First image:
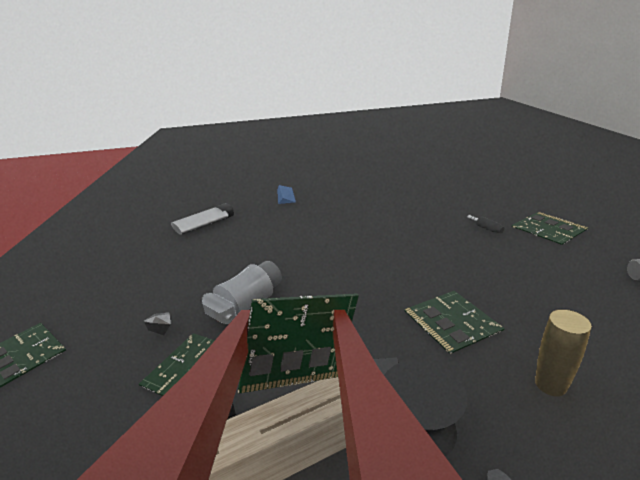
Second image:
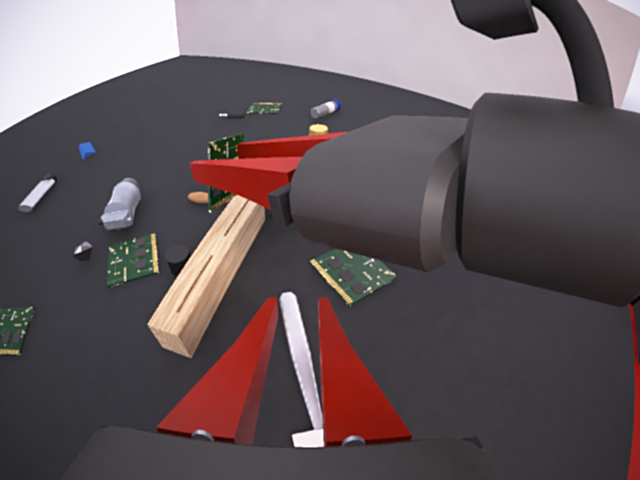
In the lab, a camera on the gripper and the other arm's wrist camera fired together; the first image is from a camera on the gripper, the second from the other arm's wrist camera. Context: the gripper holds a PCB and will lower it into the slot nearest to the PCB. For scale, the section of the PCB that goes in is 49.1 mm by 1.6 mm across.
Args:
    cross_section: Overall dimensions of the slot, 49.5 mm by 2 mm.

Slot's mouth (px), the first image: (309, 409)
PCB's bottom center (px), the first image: (290, 384)
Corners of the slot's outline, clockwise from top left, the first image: (260, 430), (353, 388), (355, 390), (261, 433)
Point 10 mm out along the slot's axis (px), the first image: (308, 395)
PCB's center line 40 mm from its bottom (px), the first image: (306, 309)
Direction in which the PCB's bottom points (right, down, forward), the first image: [-0.19, 0.92, 0.34]
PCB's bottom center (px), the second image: (227, 201)
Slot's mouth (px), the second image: (238, 215)
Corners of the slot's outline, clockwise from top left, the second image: (249, 196), (251, 197), (225, 236), (223, 235)
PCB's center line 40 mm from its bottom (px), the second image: (227, 146)
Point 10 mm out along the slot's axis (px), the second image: (236, 204)
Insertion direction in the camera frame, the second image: [-0.04, 0.73, 0.68]
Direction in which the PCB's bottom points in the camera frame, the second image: [-0.09, 0.90, 0.43]
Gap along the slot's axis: 1.72 cm
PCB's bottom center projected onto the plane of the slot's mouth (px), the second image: (230, 219)
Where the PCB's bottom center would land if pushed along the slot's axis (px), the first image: (294, 409)

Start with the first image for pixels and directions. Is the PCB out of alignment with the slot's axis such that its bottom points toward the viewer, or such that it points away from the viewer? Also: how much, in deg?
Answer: Toward, 6 degrees

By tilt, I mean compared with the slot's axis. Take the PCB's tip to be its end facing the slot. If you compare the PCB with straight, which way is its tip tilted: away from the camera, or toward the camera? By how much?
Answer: Toward the camera, 6 degrees

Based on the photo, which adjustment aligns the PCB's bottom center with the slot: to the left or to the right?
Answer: Right

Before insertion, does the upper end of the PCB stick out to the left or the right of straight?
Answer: right

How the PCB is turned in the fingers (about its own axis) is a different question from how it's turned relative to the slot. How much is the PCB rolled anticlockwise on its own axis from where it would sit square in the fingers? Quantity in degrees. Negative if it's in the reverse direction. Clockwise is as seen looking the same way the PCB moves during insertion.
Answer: 24

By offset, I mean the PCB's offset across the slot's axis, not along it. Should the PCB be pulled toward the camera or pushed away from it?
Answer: pulled

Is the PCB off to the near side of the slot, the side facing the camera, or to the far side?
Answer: far

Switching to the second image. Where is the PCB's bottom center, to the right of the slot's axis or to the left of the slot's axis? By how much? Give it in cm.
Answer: Left, 0.67 cm

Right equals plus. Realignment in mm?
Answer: 6.7 mm
